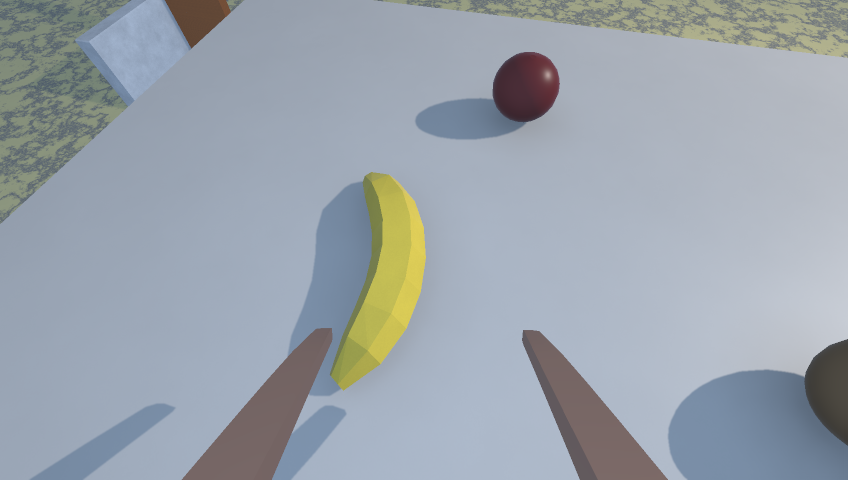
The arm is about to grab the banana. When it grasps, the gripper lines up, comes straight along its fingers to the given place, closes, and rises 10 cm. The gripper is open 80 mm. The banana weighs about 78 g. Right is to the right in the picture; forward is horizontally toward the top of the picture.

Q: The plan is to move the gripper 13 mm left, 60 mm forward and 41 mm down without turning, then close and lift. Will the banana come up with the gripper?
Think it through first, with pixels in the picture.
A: Open fingertips: (338, 258) and (470, 259)
Their height above the table: 15 mm
Way in: clear.
The fingers overlap it by 25 mm from their tips.
Width at the pads: 33 mm
Once gripped, the pads press on it about 5° from head-on.
Weight: about 78 g
Center of mass: (388, 257)
The pads can hold that.
Answer: Yes
